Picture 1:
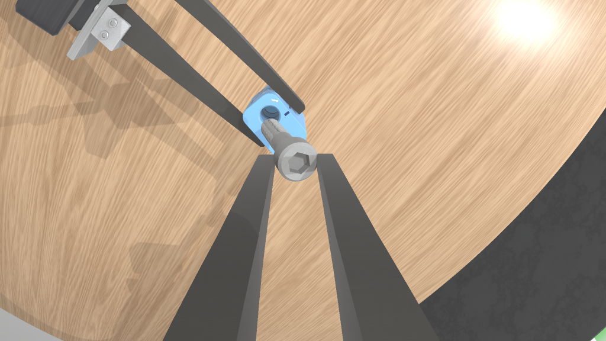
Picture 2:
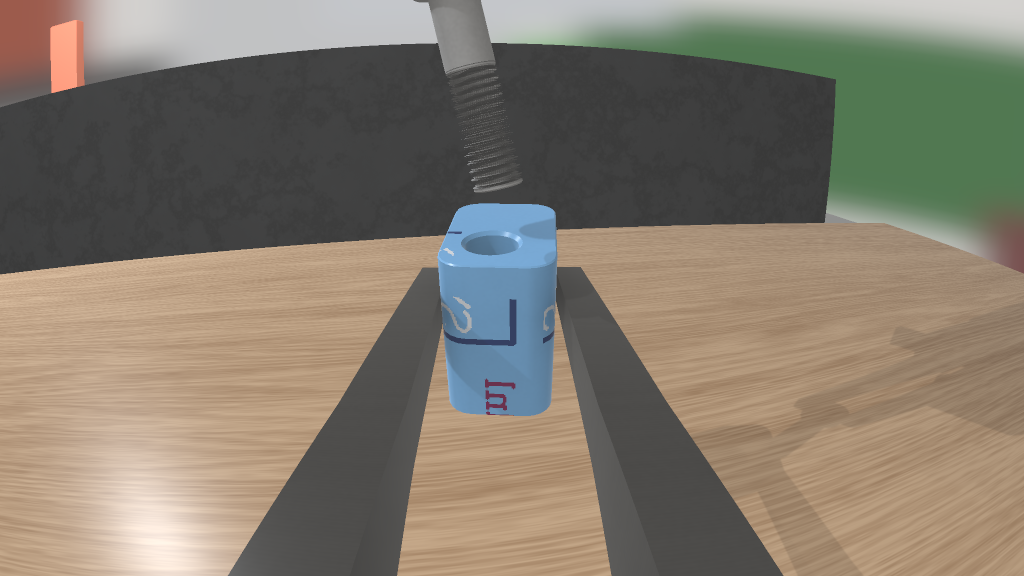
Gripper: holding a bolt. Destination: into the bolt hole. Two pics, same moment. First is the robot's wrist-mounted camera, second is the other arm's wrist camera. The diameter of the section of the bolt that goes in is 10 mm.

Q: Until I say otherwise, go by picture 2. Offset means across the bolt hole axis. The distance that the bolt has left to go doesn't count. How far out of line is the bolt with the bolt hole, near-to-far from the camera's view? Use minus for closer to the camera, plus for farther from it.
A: +3.1 mm
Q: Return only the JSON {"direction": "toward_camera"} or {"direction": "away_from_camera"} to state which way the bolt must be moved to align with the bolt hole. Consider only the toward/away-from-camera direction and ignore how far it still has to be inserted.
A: {"direction": "toward_camera"}
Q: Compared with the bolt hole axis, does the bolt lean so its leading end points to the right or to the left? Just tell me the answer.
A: Right
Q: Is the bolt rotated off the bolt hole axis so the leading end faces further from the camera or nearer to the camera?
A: Nearer
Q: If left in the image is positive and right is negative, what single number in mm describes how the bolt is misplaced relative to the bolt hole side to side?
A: -1.5 mm
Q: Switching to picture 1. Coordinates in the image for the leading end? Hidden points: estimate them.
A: [270, 127]
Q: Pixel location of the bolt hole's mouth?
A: [269, 116]
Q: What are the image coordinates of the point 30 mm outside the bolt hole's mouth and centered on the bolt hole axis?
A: [264, 133]
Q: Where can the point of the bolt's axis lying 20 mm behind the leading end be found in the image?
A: [280, 140]
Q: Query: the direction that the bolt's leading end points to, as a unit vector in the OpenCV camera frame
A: [-0.31, -0.39, 0.87]
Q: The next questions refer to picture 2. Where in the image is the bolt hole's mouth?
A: [491, 242]
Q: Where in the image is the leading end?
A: [498, 187]
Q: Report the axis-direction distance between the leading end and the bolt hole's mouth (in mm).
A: 10.2
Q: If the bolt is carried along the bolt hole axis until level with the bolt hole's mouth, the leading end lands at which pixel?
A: [499, 235]
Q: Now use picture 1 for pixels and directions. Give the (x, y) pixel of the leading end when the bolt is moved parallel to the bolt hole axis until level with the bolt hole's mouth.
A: [271, 122]
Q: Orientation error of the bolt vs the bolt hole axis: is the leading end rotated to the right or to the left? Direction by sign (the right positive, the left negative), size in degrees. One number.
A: -16
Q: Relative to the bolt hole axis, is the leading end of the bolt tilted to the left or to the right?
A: Left
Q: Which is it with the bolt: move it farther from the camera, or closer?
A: Move it closer to the camera, 2.9 mm.
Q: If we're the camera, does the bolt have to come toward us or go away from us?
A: toward us
